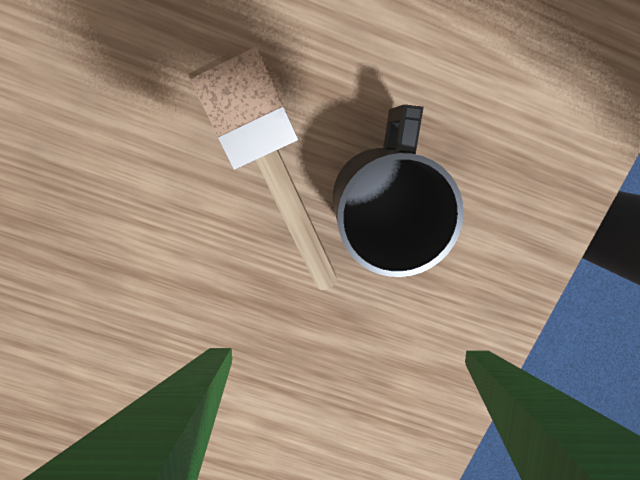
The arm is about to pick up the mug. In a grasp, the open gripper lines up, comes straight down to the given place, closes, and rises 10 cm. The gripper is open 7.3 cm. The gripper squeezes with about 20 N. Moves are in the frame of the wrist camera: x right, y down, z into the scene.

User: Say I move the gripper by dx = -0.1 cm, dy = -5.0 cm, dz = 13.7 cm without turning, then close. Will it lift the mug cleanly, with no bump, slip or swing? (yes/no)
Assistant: yes
